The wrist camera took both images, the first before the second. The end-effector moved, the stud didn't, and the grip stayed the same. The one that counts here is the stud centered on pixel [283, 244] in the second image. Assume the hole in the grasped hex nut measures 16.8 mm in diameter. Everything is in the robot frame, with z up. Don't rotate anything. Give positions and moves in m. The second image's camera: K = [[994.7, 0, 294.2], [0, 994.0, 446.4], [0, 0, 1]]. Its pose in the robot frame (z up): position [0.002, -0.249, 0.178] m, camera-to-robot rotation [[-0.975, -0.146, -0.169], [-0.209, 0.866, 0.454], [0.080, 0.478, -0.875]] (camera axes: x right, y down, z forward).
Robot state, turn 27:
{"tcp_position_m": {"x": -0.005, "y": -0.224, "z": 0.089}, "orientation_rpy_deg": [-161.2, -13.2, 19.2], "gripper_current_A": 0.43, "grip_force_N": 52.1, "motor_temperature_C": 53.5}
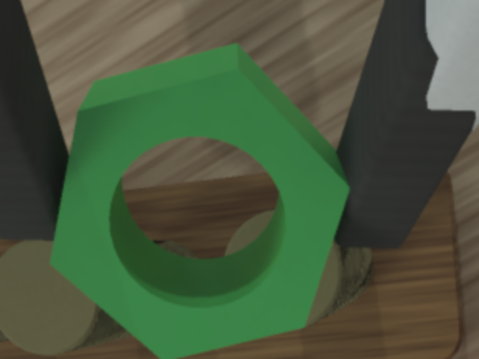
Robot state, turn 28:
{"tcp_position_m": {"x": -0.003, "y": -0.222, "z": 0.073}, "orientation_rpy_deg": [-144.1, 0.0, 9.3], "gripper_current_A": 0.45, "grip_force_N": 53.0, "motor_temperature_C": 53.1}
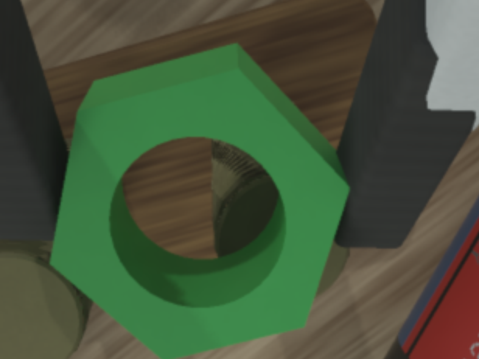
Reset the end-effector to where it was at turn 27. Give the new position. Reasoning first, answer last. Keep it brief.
Now at {"x": -0.003, "y": -0.222, "z": 0.073}
Move by {"x": -0.002, "y": -0.002, "z": 0.016}
x: -0.003 - 0.002 = -0.005
y: -0.222 - 0.002 = -0.224
z: 0.073 + 0.016 = 0.089
=> {"x": -0.005, "y": -0.224, "z": 0.089}
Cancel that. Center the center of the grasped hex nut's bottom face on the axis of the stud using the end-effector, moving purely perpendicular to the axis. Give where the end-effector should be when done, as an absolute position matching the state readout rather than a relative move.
{"x": -0.013, "y": -0.217, "z": 0.073}
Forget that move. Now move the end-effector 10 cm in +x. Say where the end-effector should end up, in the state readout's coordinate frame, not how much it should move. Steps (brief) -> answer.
Now at {"x": -0.003, "y": -0.222, "z": 0.073}
Move by {"x": 0.100, "y": 0.000, "z": 0.000}
x: -0.003 + 0.100 = 0.097
y: -0.222 + 0.000 = -0.222
z: 0.073 + 0.000 = 0.073
=> {"x": 0.097, "y": -0.222, "z": 0.073}
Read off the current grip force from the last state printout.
53.0 N
